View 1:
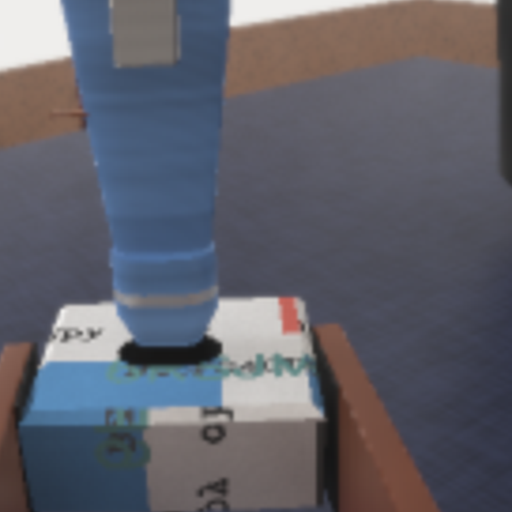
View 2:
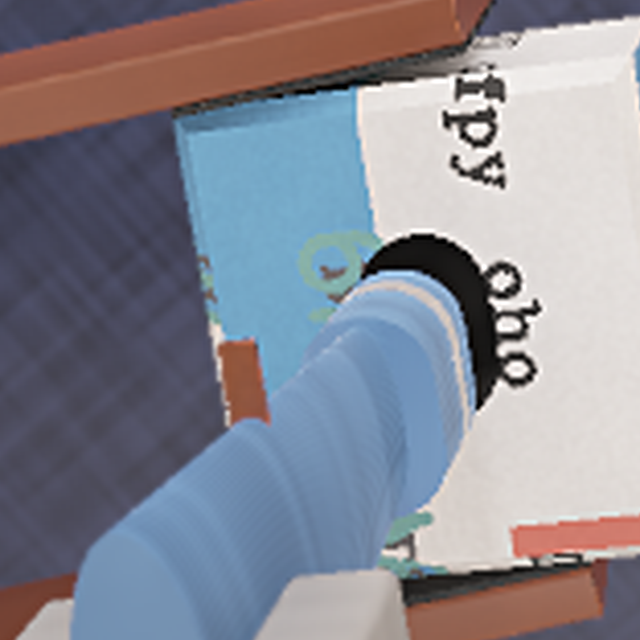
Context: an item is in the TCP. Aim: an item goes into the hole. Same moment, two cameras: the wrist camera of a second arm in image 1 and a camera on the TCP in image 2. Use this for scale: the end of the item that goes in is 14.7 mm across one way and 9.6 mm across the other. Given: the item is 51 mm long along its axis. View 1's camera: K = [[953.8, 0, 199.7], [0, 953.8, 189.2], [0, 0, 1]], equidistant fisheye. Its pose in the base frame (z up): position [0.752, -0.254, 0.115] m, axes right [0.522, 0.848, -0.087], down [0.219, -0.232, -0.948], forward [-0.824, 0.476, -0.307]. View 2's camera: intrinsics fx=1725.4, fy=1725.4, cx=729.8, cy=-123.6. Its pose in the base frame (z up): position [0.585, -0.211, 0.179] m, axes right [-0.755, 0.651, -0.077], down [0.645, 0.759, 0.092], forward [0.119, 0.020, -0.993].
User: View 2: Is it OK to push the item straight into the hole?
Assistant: Yes. It's lined up and straight, so push it straight in.
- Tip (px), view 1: (169, 336)
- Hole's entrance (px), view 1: (170, 350)
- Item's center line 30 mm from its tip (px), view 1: (154, 136)
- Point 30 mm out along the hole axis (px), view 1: (155, 151)
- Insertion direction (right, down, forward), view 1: [0.05, 0.95, 0.30]
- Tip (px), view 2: (422, 340)
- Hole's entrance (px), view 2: (429, 329)
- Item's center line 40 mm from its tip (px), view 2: (239, 632)
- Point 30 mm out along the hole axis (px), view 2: (309, 519)
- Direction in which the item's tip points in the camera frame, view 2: [0.07, -0.13, 0.99]
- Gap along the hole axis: 2.2 mm
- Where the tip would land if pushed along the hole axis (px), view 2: (429, 329)
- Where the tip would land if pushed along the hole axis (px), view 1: (170, 350)
